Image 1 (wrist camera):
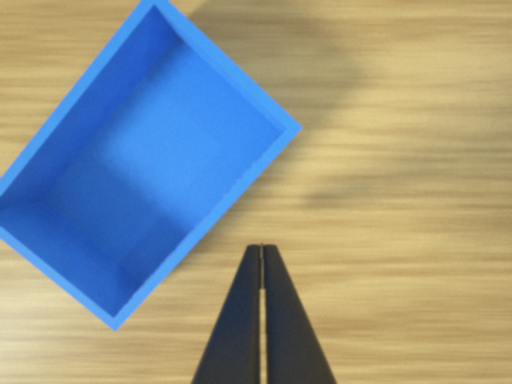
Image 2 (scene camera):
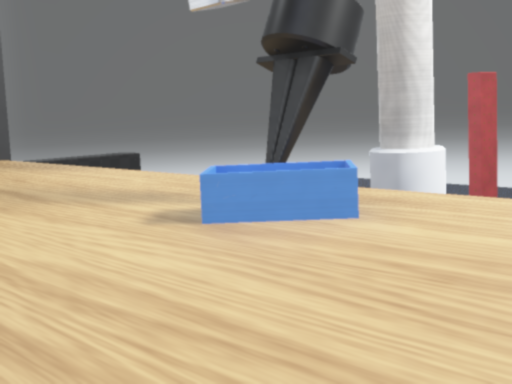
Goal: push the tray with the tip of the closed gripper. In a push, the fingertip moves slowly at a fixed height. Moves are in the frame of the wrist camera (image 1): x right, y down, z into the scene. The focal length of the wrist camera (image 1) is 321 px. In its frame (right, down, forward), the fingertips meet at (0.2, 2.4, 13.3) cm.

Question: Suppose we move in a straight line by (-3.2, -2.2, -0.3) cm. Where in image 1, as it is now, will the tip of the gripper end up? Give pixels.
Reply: (182, 196)

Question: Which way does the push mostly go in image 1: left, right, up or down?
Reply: left

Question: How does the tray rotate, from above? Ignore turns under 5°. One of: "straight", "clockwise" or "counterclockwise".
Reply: straight
